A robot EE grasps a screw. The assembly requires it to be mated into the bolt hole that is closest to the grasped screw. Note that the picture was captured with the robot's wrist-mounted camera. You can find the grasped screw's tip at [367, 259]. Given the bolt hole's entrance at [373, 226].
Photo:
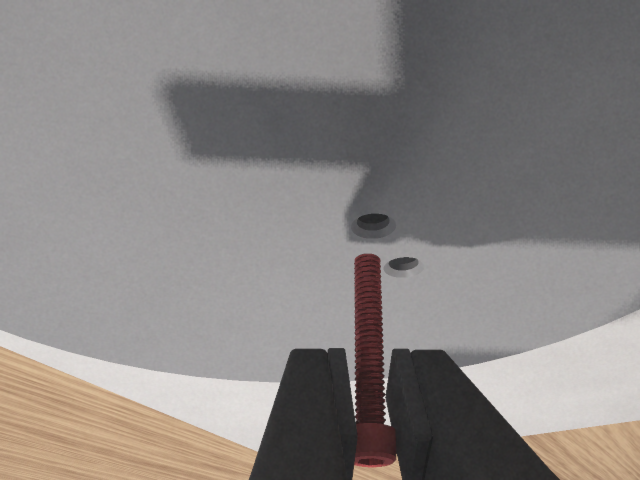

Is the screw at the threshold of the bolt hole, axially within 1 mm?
no
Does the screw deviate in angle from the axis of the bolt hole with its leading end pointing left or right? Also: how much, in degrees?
right, 1°
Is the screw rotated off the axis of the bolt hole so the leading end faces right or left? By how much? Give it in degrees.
right, 1°
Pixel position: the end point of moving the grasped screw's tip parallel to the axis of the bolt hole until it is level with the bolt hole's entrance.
[365, 223]
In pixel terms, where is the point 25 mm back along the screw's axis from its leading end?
[370, 430]
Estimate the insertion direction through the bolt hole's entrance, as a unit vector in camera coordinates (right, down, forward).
[0.00, -0.84, 0.54]
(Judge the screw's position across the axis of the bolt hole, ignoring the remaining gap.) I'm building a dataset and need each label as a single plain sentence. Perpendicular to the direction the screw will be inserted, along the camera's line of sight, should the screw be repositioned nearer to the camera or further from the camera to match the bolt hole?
It should be repositioned further from the camera.
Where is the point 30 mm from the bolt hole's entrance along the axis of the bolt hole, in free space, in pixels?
[384, 421]
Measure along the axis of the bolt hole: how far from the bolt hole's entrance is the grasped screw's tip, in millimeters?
6 mm
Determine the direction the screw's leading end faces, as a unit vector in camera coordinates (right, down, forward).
[0.03, -0.84, 0.54]
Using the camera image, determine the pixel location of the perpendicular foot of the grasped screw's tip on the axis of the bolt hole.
[375, 262]
